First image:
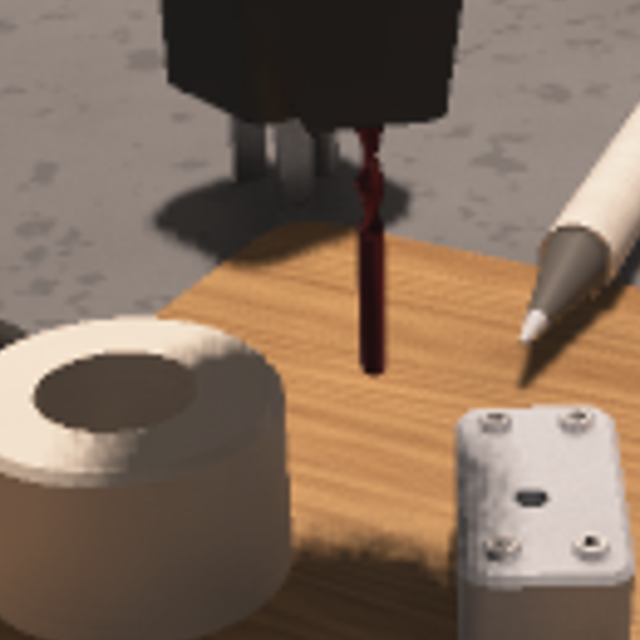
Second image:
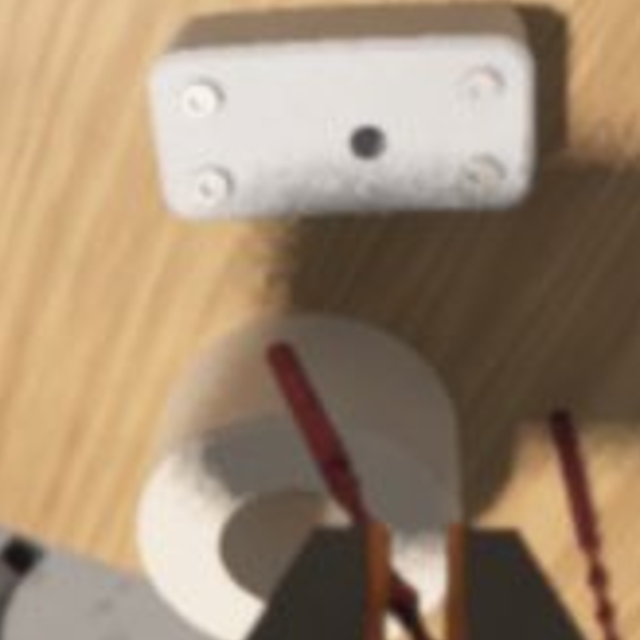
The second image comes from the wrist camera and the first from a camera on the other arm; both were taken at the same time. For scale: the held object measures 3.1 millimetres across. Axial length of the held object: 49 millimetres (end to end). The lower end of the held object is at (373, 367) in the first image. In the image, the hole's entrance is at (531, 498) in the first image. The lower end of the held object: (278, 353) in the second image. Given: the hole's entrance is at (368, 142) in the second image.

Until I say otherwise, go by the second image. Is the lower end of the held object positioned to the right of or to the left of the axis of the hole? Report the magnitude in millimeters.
left, 5.9 mm
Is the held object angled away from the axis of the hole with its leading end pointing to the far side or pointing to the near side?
far side
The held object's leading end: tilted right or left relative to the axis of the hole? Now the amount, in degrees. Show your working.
Leading end at (278, 353)
30 mm back along its center line: (365, 526)
If it were straight, that would be at (245, 545)
The difference has a component of 116.7 px right
At about 11.78 px/mm, that's 116.7 / 11.78 = 9.9 mm
Its rear end leans asin(9.9 / 30) = 19° that way, so its leading end points left
So: left, 19°
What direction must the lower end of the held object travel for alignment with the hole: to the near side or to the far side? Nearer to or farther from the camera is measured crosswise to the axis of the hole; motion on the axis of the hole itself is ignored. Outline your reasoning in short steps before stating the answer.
The second image: leading end at (278, 353), hole at (368, 142)
The first image: leading end at (373, 367), hole at (531, 498)
Let g be the gap along the axis, d the offset away from the second image's camera, and s the offset to the right in the second image
s ≈ -5.9 mm
In the second image it looks 22.6 mm out along the axis: 0.39 g + 0.92 d + 0.06 s = 22.6
In the first image it looks 14.6 mm out along the axis: 0.86 g + 0.08 d - 0.51 s = 14.6
Solving: g = 11.6 mm, d = 20.0 mm
So: near side
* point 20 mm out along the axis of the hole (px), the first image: (537, 339)
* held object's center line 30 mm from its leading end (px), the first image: (369, 164)
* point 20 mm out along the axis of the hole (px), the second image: (359, 227)
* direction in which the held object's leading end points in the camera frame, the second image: [-0.34, -0.63, 0.70]
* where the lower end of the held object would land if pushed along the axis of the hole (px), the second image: (288, 296)
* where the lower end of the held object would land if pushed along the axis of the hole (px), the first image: (376, 457)
